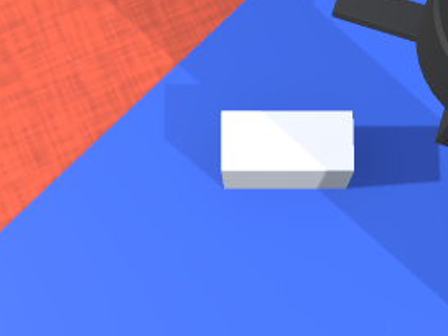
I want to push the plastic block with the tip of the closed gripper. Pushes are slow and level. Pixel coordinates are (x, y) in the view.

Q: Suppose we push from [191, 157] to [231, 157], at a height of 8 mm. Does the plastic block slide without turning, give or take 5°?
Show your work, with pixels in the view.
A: In the view, it goes mostly right.
The center of mass is at [286, 151]. Projected to the push's height, it's at [285, 157].
The push's line passes through the center of mass.
Pushing right, through the center of mass, slides it with almost no turn.
Answer: Yes.
